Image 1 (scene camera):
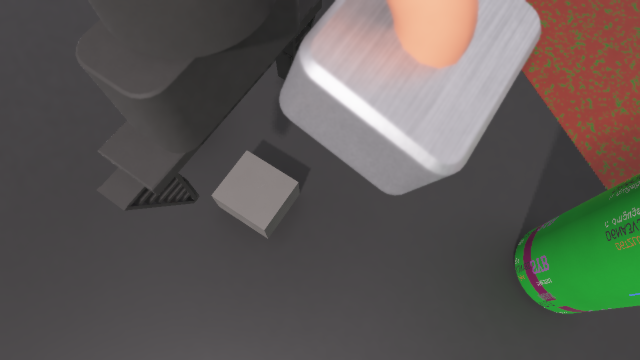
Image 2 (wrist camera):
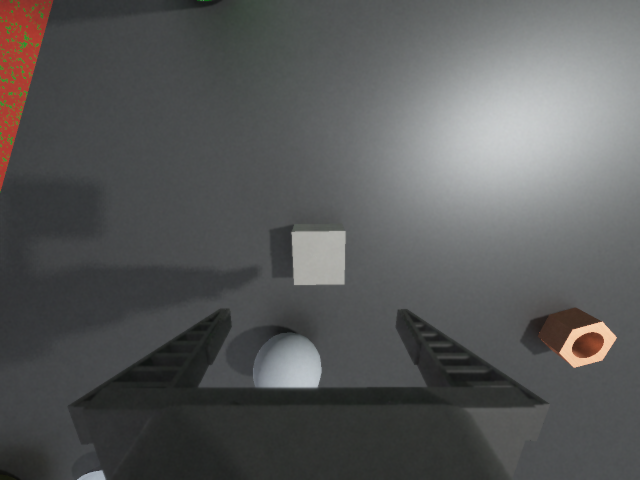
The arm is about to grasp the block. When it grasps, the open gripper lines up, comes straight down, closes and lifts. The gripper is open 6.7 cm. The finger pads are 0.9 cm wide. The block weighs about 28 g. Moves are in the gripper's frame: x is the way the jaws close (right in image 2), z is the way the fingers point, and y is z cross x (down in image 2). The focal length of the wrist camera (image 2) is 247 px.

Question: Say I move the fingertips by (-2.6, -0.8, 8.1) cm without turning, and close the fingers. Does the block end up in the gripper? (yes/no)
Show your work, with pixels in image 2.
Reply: Open fingertips: (230, 240) and (325, 241)
Their height above the table: 1.2 cm
Way in: a finger hits the block at (327, 239).
Answer: no

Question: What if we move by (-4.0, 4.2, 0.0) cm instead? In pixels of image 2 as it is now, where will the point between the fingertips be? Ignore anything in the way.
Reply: (225, 398)

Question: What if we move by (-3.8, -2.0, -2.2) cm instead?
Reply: (184, 303)
